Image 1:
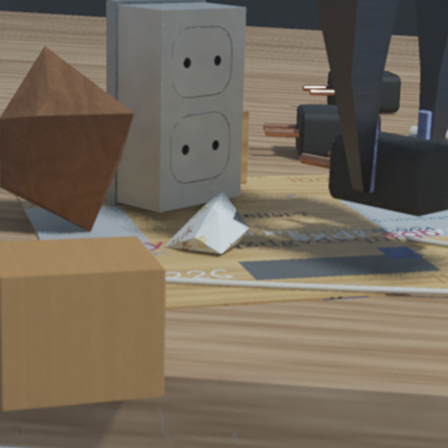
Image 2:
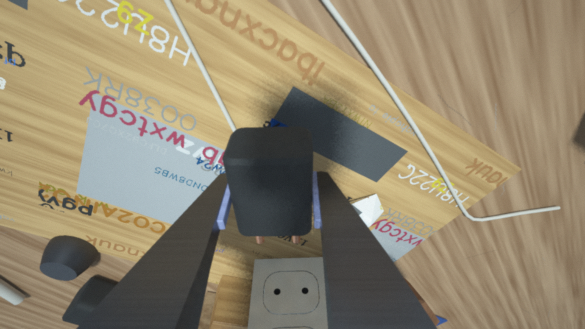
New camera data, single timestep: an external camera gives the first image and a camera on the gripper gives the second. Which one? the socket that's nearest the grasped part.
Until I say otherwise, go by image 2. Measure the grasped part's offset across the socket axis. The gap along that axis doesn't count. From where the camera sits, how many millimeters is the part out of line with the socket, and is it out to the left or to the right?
5 mm, to the left

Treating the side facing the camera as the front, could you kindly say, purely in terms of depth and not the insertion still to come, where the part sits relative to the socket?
In front of it

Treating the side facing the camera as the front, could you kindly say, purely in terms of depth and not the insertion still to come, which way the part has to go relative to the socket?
Toward the back

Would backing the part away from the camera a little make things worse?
No
